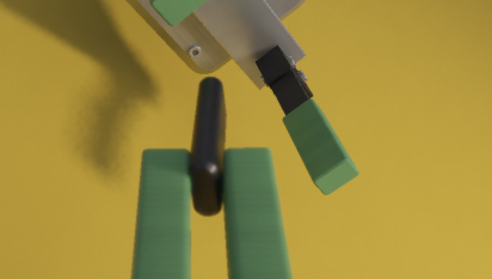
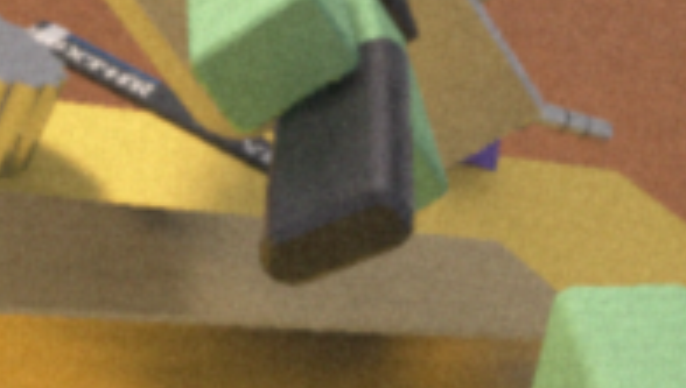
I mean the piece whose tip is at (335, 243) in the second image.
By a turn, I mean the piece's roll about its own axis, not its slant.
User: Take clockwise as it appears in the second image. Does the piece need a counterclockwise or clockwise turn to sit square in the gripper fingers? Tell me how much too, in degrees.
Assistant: counterclockwise, 7 deg

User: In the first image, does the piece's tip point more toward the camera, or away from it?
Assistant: away

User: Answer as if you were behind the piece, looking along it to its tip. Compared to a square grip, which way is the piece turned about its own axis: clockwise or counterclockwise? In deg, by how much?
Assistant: counterclockwise, 7 deg

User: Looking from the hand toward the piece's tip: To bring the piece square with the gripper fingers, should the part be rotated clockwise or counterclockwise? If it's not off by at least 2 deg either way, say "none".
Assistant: clockwise
